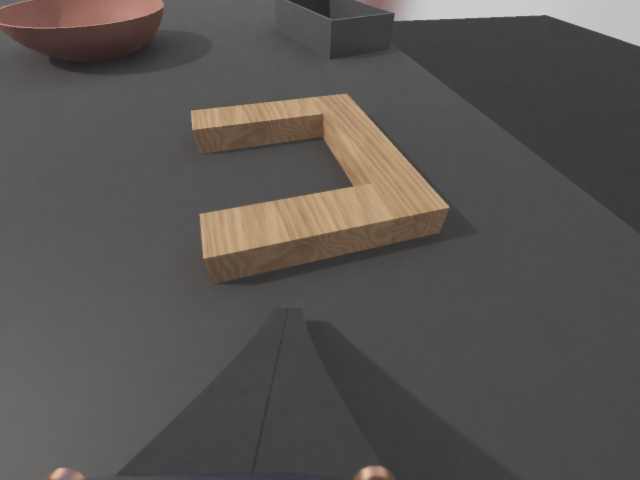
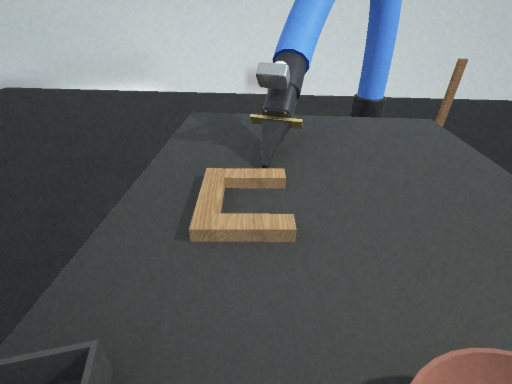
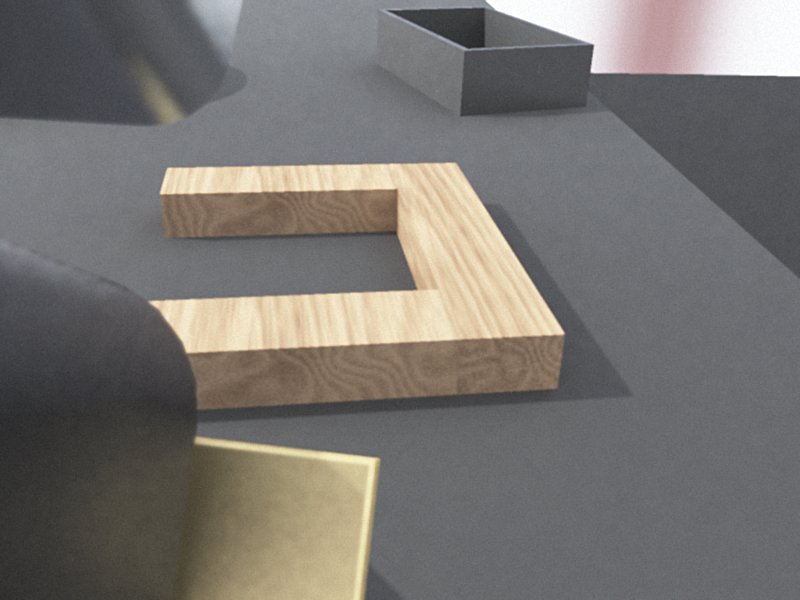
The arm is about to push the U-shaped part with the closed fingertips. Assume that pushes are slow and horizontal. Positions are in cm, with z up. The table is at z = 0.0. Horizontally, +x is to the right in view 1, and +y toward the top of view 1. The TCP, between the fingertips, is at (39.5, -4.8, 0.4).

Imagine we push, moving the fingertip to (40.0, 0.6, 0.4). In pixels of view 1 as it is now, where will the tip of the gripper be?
(304, 227)

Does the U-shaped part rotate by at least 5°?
No
